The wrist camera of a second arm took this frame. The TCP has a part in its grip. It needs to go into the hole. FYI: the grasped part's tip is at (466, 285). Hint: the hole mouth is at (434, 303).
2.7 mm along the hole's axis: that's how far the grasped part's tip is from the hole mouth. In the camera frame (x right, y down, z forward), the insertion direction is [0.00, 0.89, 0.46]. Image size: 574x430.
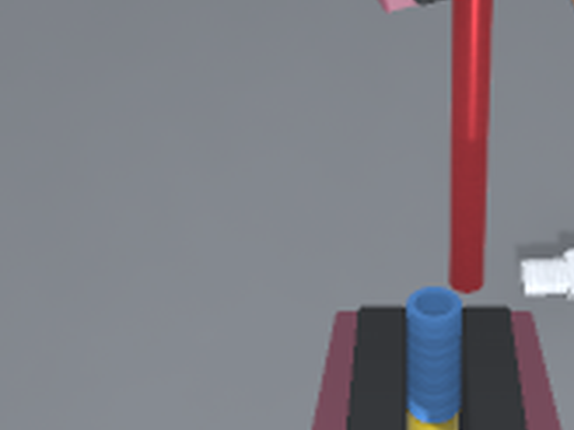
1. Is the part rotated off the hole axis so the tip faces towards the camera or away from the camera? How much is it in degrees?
0°

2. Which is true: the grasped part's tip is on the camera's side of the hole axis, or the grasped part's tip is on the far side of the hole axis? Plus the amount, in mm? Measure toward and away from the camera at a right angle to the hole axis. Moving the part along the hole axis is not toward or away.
Far side, 1.4 mm

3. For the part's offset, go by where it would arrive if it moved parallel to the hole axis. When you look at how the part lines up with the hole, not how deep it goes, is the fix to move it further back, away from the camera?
No

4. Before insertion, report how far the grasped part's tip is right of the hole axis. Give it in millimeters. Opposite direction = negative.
+5.0

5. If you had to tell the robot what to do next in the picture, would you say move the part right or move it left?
I'd say move it left.
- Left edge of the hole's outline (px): (414, 303)
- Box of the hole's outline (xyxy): [415, 291, 453, 315]
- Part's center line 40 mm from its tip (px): (471, 55)
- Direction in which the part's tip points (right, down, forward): [0.00, 0.89, 0.46]
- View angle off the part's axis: 53°
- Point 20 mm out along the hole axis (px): (435, 196)
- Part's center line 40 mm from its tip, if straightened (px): (472, 55)
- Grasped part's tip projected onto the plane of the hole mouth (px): (466, 298)
